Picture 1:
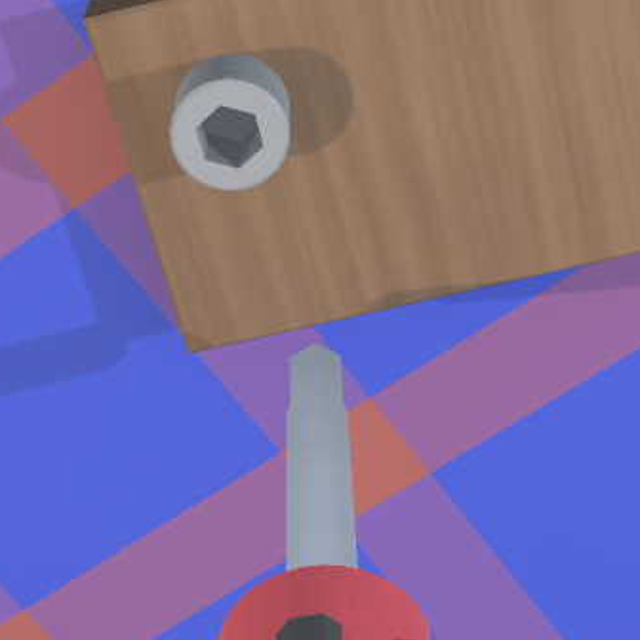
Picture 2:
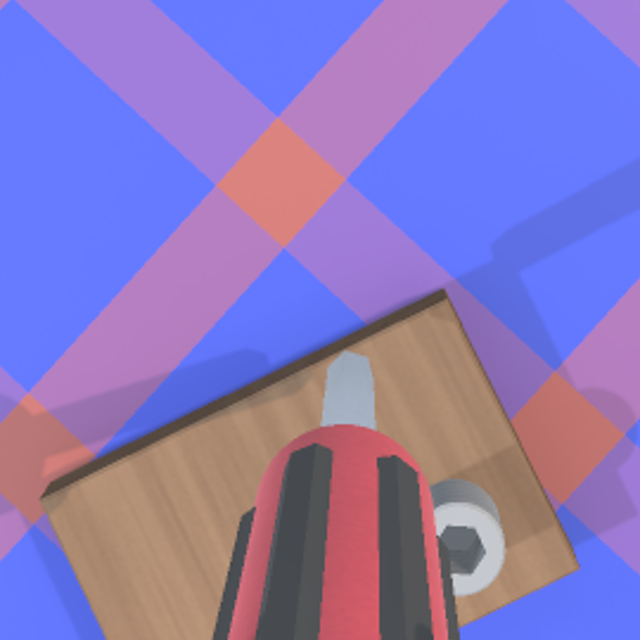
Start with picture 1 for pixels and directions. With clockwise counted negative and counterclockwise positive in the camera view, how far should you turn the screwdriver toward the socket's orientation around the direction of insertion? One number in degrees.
+12°
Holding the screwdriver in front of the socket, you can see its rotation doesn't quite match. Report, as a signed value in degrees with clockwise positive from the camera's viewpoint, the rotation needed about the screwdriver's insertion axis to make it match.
-12 degrees
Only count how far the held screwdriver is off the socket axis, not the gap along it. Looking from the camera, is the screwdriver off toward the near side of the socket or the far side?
Far side
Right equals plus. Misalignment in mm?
9.2 mm
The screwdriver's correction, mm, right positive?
-9.2 mm
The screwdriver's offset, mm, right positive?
9.2 mm
